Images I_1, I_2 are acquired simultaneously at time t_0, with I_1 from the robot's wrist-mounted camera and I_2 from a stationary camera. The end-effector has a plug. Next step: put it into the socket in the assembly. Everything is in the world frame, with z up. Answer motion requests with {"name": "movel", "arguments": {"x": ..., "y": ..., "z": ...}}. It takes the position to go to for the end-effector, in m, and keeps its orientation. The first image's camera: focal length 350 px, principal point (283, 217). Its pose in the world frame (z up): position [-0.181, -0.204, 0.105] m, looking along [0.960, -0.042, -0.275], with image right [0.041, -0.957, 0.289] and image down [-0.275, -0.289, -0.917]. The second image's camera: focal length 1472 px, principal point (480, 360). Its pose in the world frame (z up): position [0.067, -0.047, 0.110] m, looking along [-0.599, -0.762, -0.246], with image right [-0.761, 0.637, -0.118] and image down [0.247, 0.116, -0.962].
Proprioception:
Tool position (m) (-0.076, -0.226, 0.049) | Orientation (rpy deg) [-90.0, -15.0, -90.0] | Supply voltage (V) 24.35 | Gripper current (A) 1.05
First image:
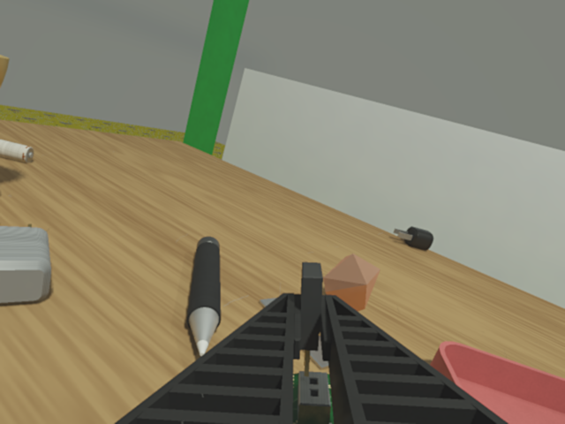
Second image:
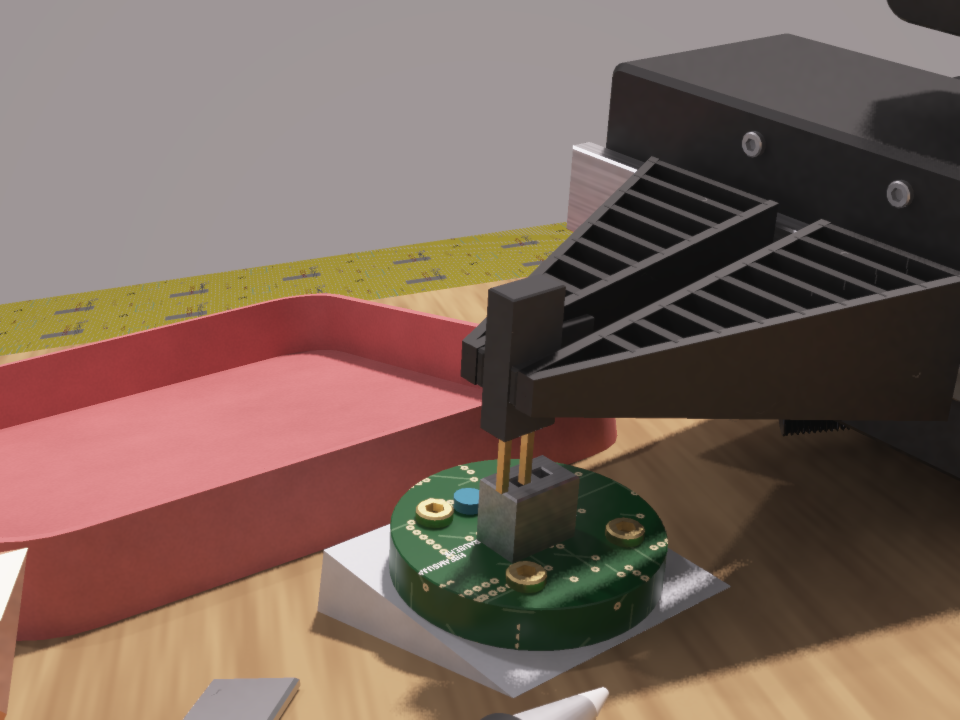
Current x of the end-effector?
-0.076 m
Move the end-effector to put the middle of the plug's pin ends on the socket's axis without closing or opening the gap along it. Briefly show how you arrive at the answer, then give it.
Now at (-0.076, -0.226, 0.049)
Move by (-0.006, -0.002, 0.001)
x: -0.076 - 0.006 = -0.082
y: -0.226 - 0.002 = -0.228
z: 0.049 + 0.001 = 0.050
So: {"name": "movel", "arguments": {"x": -0.082, "y": -0.228, "z": 0.050}}
